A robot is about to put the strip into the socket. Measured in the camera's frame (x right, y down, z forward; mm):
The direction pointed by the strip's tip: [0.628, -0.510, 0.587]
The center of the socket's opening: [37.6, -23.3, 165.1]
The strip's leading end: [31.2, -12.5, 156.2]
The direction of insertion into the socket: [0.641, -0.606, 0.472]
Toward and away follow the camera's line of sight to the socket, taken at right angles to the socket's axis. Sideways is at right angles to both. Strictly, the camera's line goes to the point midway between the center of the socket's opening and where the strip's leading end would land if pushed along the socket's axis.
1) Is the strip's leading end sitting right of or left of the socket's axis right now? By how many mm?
4 mm right

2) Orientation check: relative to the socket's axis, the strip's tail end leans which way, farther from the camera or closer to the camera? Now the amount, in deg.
8° closer

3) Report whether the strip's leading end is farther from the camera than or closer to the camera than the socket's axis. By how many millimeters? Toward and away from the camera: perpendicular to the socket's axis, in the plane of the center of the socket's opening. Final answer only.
2 mm closer
